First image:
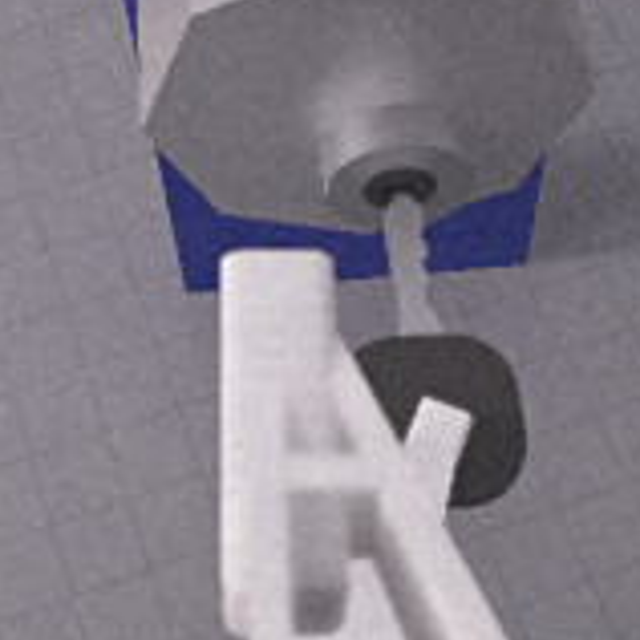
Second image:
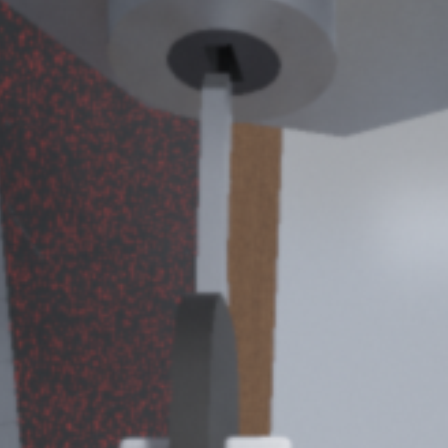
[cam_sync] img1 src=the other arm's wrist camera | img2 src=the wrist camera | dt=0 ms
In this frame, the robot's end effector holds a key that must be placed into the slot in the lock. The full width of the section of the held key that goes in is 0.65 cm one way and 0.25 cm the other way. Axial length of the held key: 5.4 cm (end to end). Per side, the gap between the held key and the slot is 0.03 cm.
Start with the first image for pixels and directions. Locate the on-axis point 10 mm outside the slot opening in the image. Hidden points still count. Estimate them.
(406, 239)

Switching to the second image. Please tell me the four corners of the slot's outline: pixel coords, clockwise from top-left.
(202, 45), (232, 43), (244, 81), (216, 83)

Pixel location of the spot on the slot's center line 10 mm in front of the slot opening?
(224, 150)

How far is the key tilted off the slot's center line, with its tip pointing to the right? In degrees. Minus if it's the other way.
1

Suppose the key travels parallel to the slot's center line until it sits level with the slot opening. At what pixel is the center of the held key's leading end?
(218, 65)

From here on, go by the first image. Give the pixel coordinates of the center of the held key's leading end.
(402, 199)

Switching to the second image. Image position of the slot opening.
(224, 64)

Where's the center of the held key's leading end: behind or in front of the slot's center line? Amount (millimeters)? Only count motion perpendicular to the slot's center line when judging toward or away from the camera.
behind, 0.4 mm

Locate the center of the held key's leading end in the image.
(218, 79)

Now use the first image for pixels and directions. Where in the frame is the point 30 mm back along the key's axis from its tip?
(423, 361)

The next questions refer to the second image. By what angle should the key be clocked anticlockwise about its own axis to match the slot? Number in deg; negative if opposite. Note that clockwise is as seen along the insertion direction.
5

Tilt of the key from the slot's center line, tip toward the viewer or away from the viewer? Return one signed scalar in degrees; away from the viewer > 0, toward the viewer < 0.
0

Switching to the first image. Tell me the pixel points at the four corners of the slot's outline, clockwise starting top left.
(378, 185), (421, 181), (420, 192), (378, 196)

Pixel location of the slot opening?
(399, 188)

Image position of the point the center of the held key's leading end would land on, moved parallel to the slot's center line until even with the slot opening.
(401, 191)

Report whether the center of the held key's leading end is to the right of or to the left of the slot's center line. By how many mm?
right, 0.2 mm

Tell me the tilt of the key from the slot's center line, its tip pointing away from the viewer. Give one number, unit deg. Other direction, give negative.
-1
